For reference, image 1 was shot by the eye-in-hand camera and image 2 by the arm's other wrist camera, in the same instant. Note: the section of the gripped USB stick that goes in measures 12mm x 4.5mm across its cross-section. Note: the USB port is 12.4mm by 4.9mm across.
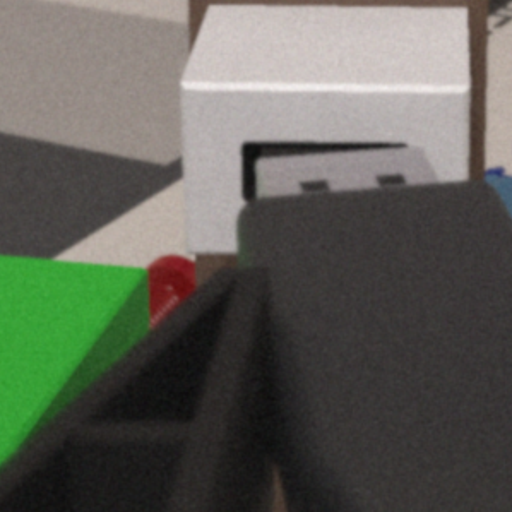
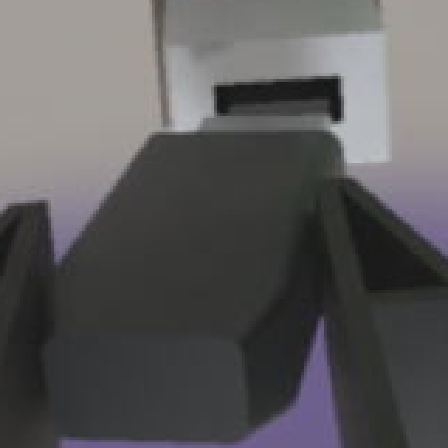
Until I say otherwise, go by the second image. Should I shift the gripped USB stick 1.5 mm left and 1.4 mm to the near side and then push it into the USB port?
No. That move goes the wrong way. Swing the gripped USB stick's back end 12° right and 3° to the far side, pivoting on its tip. Shift the gripped USB stick 1.5 mm right and 1.4 mm to the near side. Then push it straight in.
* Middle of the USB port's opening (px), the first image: (325, 172)
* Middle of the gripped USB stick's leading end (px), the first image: (340, 180)
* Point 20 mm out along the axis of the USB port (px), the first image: (308, 289)
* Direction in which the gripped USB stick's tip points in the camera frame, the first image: [-0.20, -0.32, 0.92]
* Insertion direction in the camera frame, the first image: [0.00, -0.30, 0.95]
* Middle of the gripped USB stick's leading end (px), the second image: (268, 137)
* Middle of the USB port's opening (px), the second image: (278, 103)
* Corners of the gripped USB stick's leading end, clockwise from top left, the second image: (203, 115), (330, 113), (333, 159), (207, 160)
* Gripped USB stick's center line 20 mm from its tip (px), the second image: (229, 217)
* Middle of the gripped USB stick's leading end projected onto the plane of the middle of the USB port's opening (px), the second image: (265, 119)
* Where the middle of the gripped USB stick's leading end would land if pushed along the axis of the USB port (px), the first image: (343, 154)
